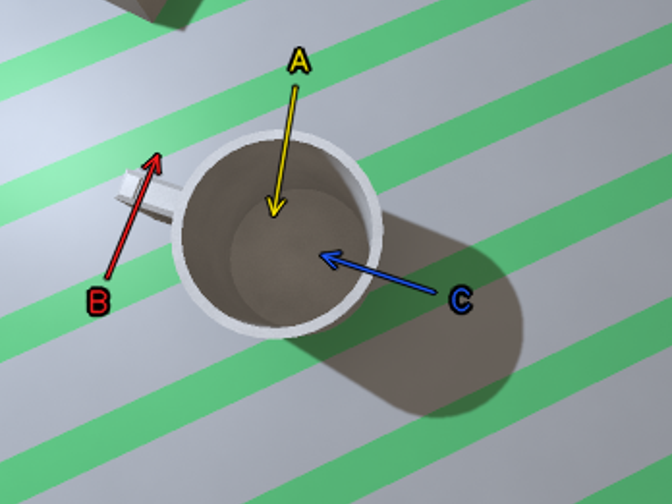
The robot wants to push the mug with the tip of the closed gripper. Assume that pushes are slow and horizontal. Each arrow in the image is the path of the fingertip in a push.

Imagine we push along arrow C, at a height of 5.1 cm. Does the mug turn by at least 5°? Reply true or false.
false
